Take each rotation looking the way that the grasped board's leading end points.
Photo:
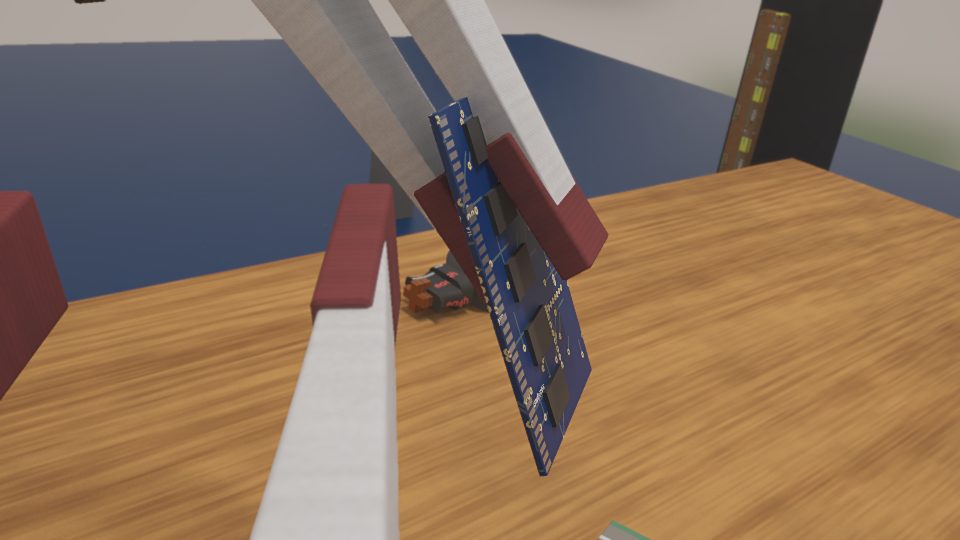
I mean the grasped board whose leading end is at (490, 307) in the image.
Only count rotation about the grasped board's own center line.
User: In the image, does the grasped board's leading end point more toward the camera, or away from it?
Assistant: toward
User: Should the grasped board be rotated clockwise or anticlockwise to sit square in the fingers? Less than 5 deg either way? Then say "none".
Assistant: clockwise
